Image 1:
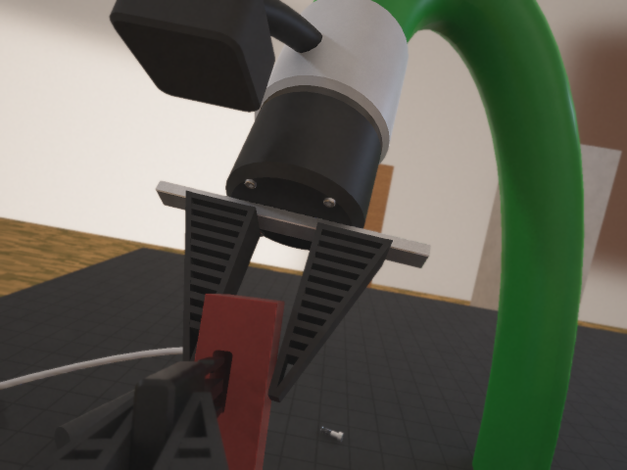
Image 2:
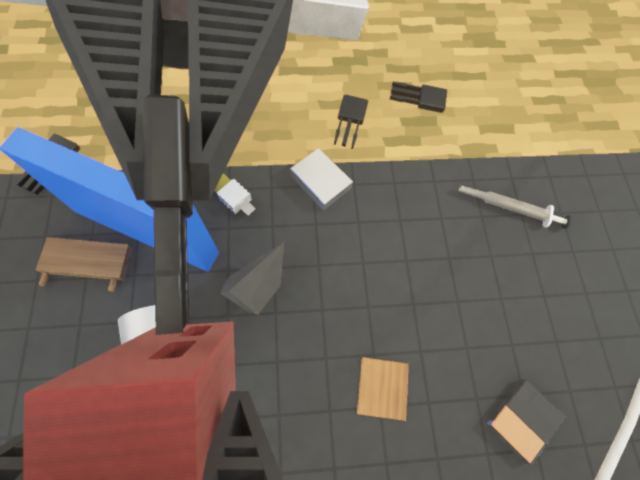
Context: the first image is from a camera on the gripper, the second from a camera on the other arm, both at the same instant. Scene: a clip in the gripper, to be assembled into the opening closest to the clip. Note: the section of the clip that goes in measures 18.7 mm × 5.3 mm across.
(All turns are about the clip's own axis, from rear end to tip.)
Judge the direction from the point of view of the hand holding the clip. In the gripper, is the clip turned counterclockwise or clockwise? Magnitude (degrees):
Clockwise, 2 degrees

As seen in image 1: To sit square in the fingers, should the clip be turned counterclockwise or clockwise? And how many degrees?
Counterclockwise, 2 degrees
